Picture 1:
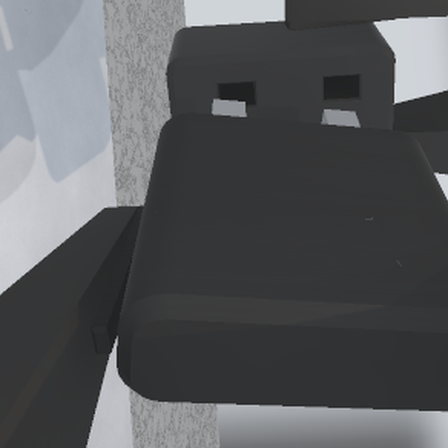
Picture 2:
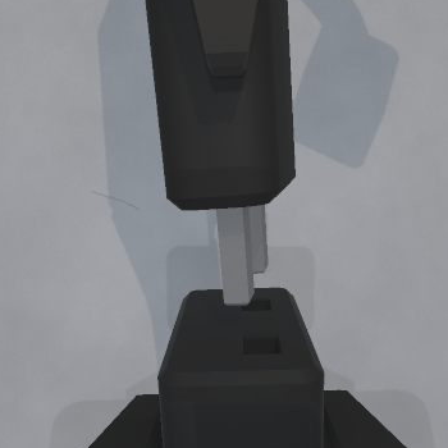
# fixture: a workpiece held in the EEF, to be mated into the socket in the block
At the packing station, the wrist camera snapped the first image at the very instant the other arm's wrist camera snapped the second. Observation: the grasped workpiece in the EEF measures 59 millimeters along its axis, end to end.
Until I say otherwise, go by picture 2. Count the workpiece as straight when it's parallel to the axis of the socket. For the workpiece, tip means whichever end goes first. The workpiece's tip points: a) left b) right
b
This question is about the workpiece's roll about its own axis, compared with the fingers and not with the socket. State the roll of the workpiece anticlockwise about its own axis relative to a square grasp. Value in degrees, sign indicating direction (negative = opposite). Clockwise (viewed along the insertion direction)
-10
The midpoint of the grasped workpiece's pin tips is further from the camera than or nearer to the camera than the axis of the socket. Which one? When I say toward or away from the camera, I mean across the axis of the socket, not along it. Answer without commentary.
Further
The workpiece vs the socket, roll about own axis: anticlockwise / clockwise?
Clockwise
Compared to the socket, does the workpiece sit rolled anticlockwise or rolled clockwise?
Clockwise
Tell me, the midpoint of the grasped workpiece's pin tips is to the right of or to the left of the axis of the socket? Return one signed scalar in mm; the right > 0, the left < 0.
-2
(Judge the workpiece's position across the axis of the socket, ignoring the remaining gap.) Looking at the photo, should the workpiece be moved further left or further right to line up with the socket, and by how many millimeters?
Further right, 2 mm
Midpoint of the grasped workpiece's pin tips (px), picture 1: (283, 113)
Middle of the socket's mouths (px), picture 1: (289, 91)
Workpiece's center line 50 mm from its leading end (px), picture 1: (310, 305)
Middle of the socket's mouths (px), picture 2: (258, 322)
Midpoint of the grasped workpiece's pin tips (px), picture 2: (249, 284)
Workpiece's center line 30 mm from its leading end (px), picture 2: (237, 110)
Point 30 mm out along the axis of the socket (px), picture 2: (255, 151)
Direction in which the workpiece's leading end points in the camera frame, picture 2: [0.08, 0.96, 0.25]
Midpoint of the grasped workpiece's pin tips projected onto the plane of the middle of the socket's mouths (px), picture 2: (250, 319)
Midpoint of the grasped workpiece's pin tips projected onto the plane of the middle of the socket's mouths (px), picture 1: (280, 98)
